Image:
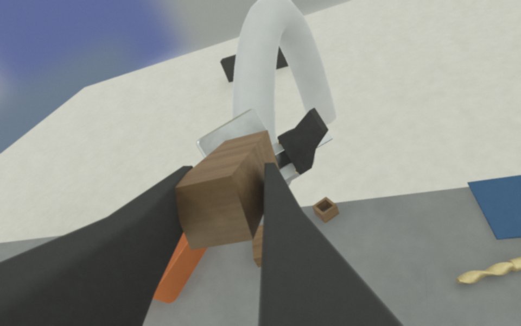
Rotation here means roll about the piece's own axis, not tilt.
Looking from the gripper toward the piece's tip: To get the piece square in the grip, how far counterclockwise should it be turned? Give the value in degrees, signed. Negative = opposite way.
-14

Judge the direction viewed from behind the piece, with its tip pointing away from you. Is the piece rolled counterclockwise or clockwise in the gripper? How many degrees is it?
Counterclockwise, 14°
